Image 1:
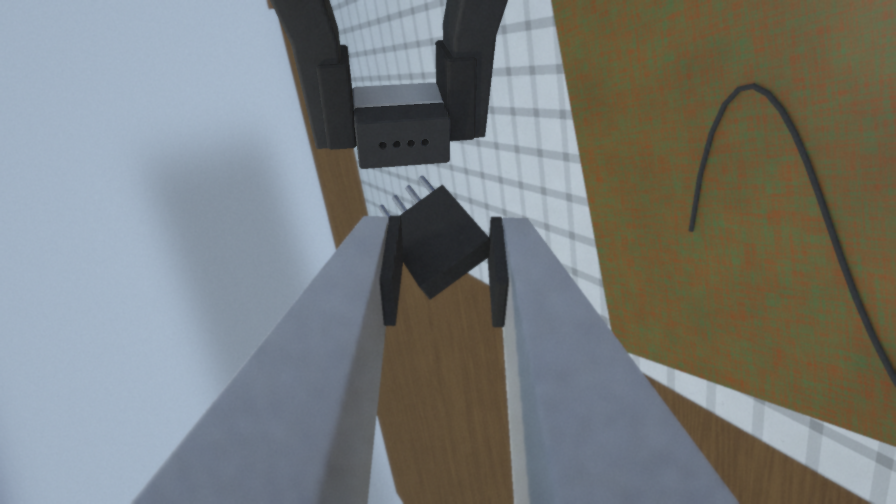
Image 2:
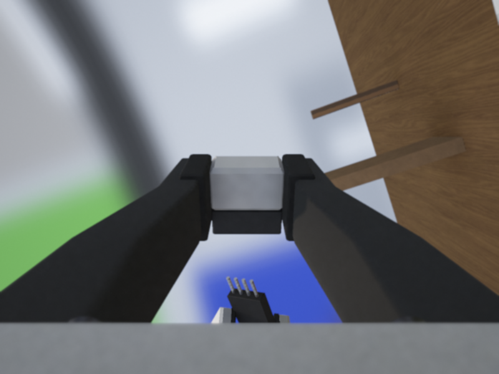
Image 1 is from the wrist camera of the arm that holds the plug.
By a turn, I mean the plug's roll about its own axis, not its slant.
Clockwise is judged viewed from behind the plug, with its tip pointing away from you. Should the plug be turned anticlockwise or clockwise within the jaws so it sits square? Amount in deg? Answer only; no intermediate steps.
Clockwise, 26°
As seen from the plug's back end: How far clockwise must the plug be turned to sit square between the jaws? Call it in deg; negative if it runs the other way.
26
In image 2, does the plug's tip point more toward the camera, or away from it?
Toward
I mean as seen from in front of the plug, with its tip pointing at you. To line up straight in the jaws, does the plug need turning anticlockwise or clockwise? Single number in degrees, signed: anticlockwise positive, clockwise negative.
26
